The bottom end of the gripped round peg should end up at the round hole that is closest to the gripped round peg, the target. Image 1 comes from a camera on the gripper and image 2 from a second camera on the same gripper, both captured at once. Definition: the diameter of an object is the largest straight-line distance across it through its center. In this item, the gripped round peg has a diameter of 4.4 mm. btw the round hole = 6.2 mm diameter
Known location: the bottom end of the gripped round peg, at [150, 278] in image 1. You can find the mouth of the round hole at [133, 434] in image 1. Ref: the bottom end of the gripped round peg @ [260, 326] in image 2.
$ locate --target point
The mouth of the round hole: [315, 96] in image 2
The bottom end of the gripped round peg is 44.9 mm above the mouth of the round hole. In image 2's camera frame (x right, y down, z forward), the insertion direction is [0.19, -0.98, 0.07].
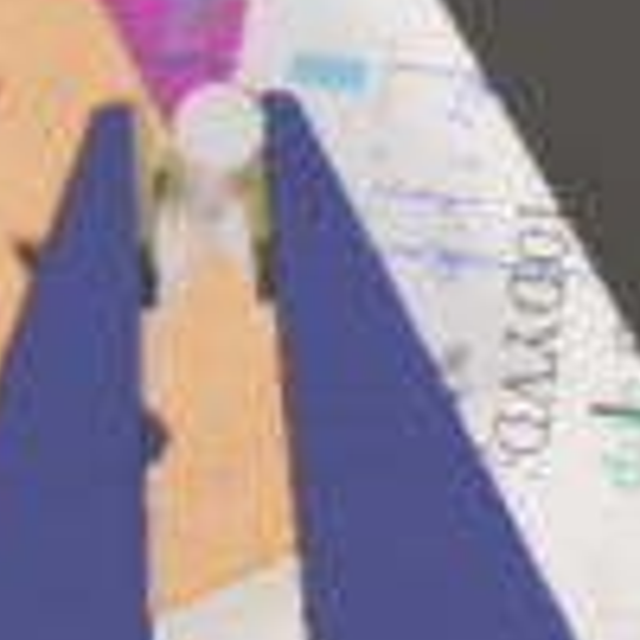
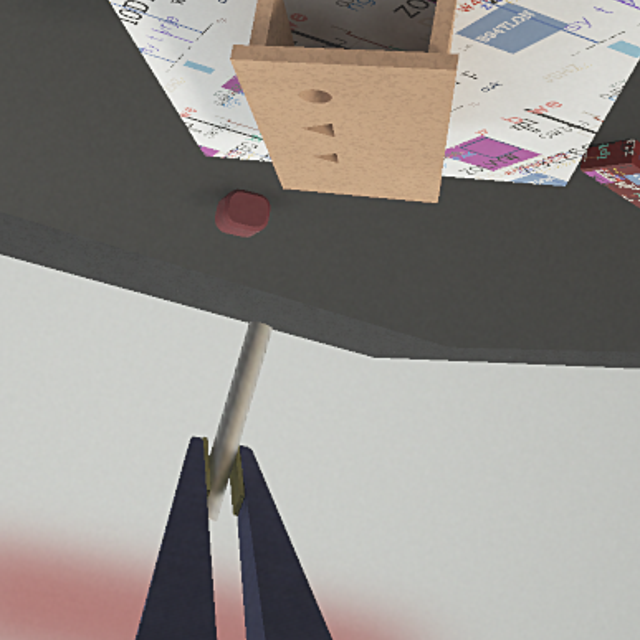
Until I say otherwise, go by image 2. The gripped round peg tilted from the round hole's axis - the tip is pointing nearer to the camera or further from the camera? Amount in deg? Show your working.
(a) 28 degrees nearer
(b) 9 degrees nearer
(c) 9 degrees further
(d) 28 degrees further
If it were straight, the gripped round peg would be seen about 82° from end-on
It's seen about 73° from end-on
Its back end leans 82 - 73 = 9° nearer to the camera, so its tip points further from the camera
Final answer: c
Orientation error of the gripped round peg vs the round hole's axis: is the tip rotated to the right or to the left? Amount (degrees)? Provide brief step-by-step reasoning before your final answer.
Tip at [260, 326]
30 mm back along its center line: [213, 486]
If it were straight, that would be at [230, 491]
The difference has a component of 17.0 px to the left
At about 5.78 px/mm, that's 17.0 / 5.78 = 2.9 mm
Its back end leans asin(2.9 / 30) = 6° that way, so its tip points to the right
Final answer: right, 6 degrees
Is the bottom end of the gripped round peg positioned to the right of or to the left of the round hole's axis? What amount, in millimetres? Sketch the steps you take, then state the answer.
Tip at [260, 326], round hole at [315, 96]
Gap along the axis ≈ 44.9 mm
Pushed straight in, it lands at [304, 86]
Its miss has a component of 12.8 px to the left
Scale that way ≈ 5.48 px/mm
Offset = 12.8 / 5.48 = 2.3 mm
Final answer: left, 2.3 mm
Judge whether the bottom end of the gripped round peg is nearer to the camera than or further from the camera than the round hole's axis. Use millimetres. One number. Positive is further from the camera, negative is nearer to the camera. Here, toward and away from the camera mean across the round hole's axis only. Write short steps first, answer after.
Image 2: tip at [260, 326], round hole at [315, 96]
Image 1: tip at [150, 278], round hole at [133, 434]
Let g be the gap along the axis, d the offset away from image 2's camera, and s the offset to the right in image 2
s ≈ -2.3 mm
In image 2 it looks 40.1 mm out along the axis: 0.92 g + 0.38 d = 40.1
In image 1 it looks 9.6 mm out along the axis: 0.28 g + 0.95 d - 0.1 s = 9.6
Solving: g = 45.0 mm, d = -3.4 mm
Final answer: -3.4
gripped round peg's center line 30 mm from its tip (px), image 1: [206, 155]
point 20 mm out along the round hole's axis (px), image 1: [120, 358]
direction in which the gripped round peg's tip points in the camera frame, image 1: [-0.12, 0.24, 0.96]
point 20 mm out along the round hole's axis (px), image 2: [296, 199]
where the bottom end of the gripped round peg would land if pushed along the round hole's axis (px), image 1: [173, 468]
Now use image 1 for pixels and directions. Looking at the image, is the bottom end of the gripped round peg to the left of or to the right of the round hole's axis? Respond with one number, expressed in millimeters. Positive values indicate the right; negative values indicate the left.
2.8
